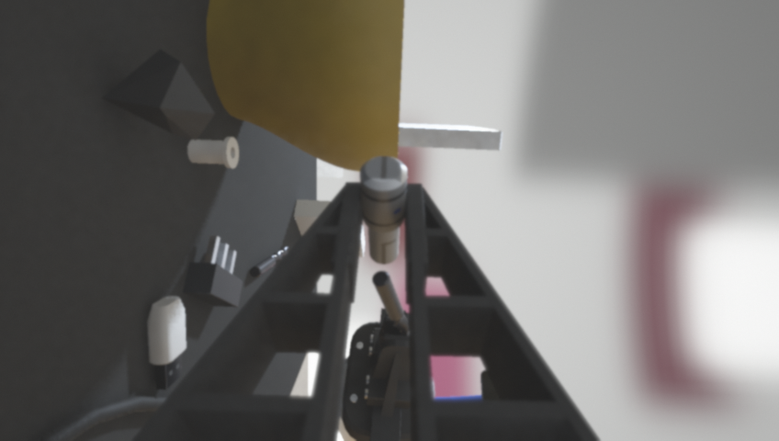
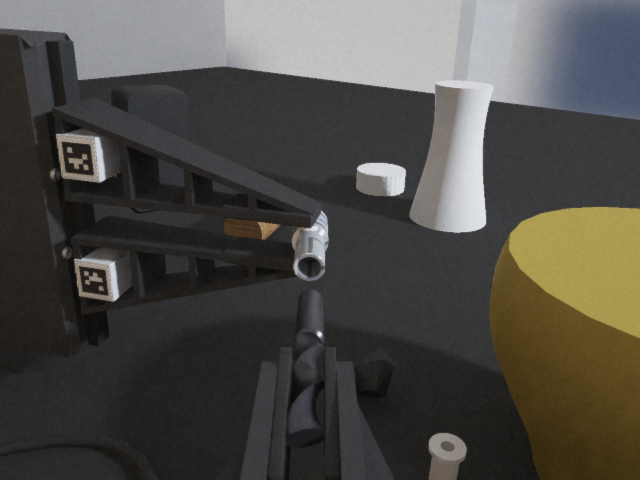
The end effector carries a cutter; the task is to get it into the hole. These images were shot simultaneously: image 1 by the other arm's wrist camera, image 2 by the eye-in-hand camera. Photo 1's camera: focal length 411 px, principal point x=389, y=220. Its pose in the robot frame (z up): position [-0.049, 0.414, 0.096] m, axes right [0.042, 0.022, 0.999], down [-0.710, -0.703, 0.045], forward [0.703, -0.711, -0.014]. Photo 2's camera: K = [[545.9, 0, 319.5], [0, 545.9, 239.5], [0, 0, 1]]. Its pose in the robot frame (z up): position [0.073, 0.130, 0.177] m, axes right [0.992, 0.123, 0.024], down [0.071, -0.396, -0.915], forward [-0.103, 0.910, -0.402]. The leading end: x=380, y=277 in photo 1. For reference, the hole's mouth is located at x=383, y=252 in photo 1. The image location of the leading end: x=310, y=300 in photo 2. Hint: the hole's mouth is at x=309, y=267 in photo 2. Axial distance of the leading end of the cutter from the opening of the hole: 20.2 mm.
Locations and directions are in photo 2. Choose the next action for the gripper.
Tilt the cutter's tail end 11.9 deg farther from the camera, pivoting on its leading end. Move the cutter 1 mm left and 1 mm closer to the camera. Then guide it straight in.
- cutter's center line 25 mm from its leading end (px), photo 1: x=392, y=304
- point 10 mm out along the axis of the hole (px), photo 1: x=383, y=266
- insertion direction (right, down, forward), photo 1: [0.01, -0.61, -0.79]
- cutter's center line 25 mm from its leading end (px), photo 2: x=309, y=329
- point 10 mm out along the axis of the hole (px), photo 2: x=308, y=281
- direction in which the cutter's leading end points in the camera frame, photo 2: [-0.01, -0.20, 0.98]
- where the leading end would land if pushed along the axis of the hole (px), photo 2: x=311, y=271
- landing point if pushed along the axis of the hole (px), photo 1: x=380, y=250
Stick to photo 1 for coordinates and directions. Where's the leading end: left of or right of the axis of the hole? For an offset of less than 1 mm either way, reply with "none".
left
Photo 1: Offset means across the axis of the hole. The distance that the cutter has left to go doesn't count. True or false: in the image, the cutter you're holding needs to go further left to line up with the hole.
False
